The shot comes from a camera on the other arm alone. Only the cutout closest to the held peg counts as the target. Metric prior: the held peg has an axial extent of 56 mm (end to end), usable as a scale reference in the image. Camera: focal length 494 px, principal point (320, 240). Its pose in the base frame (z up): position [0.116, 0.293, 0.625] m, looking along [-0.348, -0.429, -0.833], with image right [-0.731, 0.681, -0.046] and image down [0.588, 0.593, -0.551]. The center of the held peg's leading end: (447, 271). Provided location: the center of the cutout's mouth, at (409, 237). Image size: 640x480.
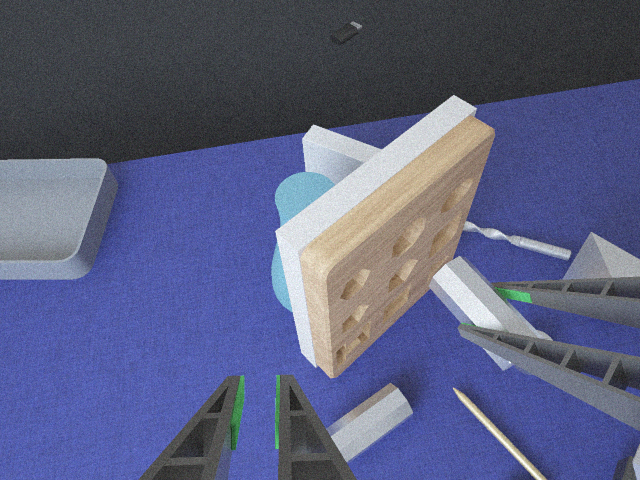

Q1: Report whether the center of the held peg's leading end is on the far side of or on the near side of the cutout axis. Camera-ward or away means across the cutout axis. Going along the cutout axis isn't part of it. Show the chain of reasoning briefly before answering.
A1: Tip at (447, 271), cutout at (409, 237)
Gap along the axis ≈ 26.9 mm
Pushed straight in, it lands at (409, 242)
Its miss has a component of 3.7 px to the far side
Scale that way ≈ 0.54 px/mm
Offset = 3.7 / 0.54 = 6.9 mm
Final answer: Far side
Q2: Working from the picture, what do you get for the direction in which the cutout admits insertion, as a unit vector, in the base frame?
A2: [0.00, -1.00, 0.00]
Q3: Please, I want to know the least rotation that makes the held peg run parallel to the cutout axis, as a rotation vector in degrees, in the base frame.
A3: [1, 0, 10]
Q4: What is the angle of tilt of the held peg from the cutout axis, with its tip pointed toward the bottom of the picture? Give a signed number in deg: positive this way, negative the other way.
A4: -9
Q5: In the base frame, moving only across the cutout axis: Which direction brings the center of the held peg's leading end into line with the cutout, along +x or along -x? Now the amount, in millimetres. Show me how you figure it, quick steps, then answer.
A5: Move toward the bottom of the picture ≈ -1.9 mm, along [0.87, 0.00, -0.50]
Move to the far side ≈ -6.8 mm, along [-0.50, 0.00, -0.87]
x: -1.9 × 0.87 + -6.8 × -0.5 = 1.7 mm
Final answer: 1.7 mm +x
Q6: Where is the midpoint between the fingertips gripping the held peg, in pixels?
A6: (476, 308)
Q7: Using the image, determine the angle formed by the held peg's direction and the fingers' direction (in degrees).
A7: 41
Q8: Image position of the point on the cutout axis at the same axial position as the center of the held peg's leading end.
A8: (447, 267)
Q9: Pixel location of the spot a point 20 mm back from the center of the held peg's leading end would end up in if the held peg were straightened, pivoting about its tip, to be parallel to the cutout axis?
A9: (477, 295)
